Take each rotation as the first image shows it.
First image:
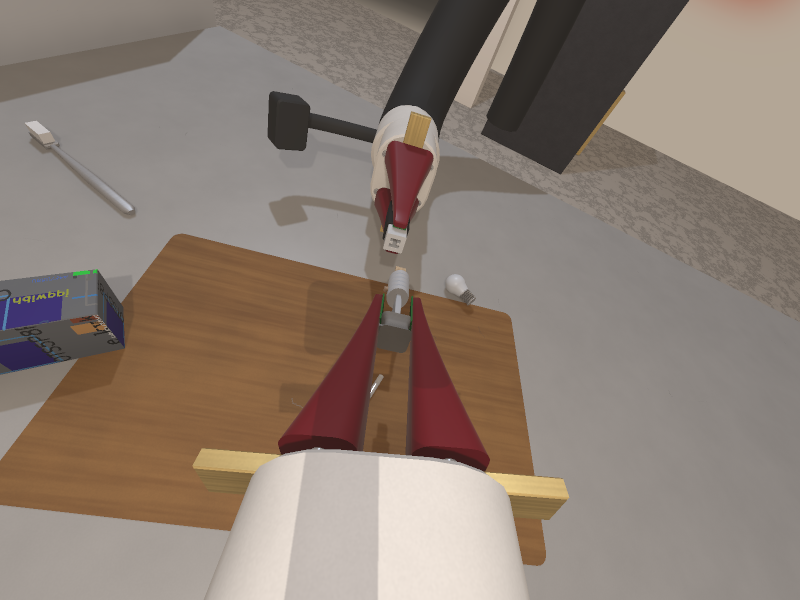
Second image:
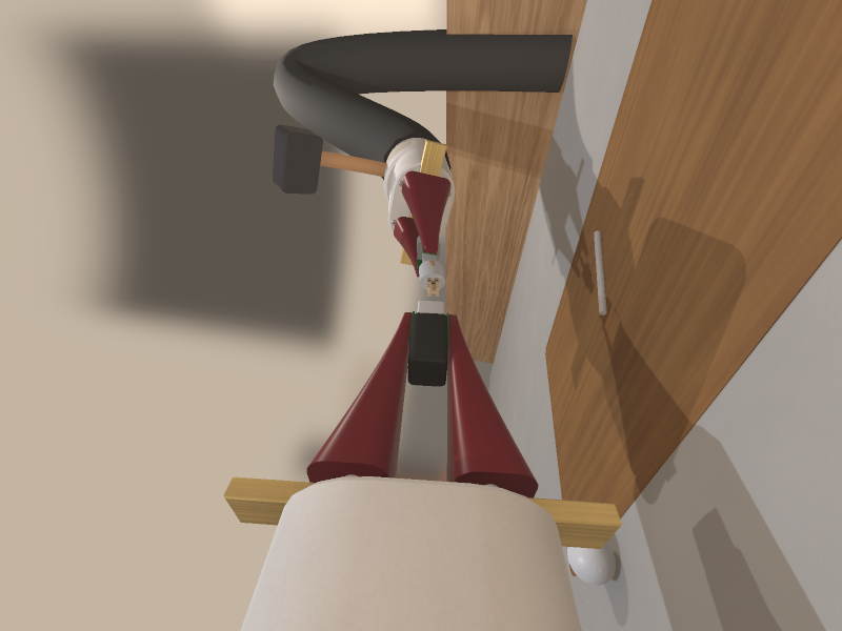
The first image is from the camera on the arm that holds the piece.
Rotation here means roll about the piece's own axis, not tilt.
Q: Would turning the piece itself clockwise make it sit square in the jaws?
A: No
